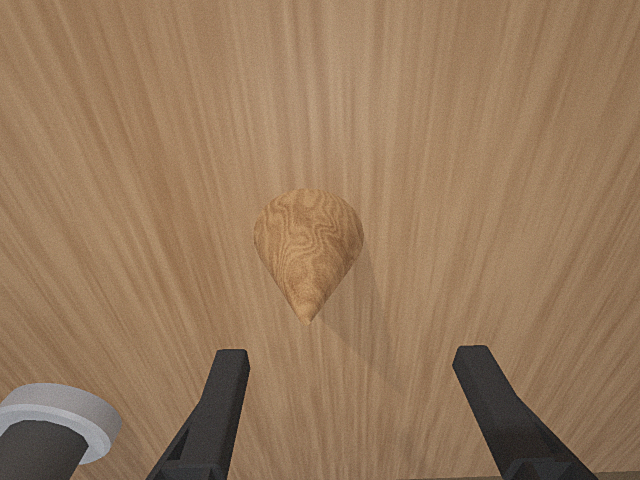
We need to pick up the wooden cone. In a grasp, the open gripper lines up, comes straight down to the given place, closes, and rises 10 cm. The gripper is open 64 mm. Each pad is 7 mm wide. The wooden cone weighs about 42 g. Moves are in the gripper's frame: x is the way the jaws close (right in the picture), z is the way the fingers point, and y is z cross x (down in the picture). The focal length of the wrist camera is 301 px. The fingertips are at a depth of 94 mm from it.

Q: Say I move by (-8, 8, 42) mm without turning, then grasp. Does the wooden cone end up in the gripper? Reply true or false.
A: true

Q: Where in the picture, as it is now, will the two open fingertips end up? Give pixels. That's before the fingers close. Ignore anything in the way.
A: (250, 290) and (393, 288)

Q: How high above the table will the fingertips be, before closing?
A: 44 mm
